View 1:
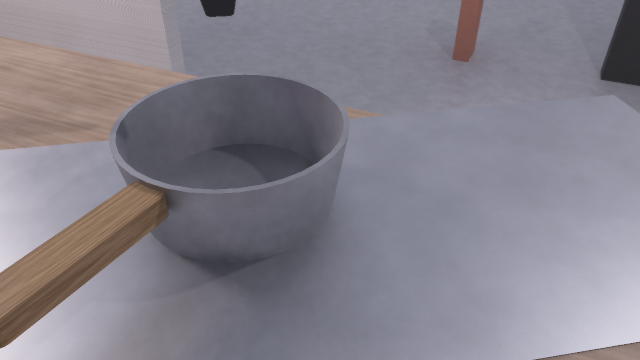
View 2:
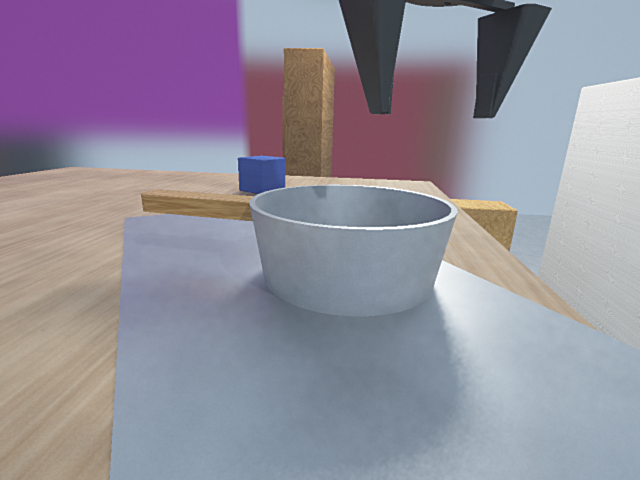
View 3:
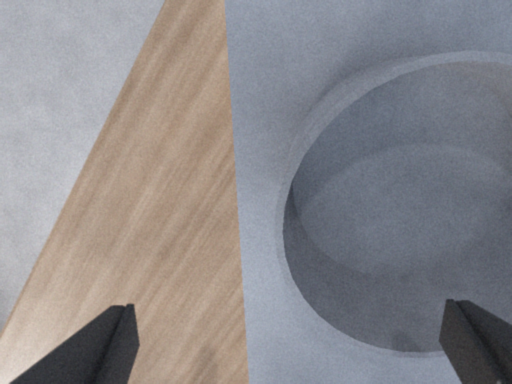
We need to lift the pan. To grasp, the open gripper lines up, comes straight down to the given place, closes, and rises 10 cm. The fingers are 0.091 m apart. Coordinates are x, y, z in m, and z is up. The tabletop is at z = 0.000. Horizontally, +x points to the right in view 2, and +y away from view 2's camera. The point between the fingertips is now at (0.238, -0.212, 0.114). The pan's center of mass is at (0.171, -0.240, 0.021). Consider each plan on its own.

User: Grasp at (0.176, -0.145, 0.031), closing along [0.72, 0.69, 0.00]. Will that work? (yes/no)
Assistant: no

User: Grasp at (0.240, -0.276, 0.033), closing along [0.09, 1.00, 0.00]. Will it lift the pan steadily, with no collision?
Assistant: No
